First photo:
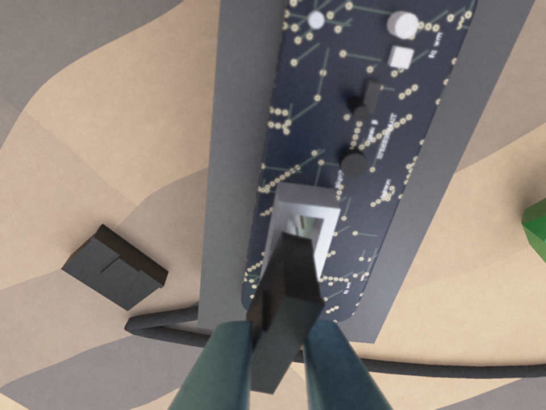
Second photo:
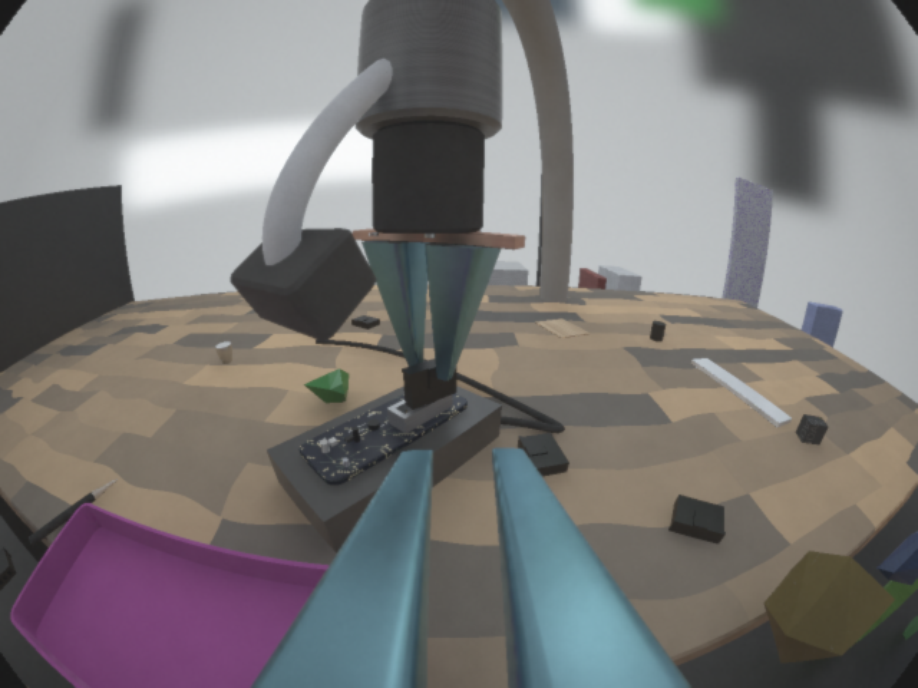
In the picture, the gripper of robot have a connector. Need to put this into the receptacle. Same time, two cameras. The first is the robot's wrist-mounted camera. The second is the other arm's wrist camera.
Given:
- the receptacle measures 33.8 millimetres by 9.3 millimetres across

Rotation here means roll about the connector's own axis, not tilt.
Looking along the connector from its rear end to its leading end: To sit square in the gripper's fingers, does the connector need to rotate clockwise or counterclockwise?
counterclockwise
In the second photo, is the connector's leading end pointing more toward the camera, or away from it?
away
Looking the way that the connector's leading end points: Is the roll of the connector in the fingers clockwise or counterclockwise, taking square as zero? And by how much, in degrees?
20° clockwise
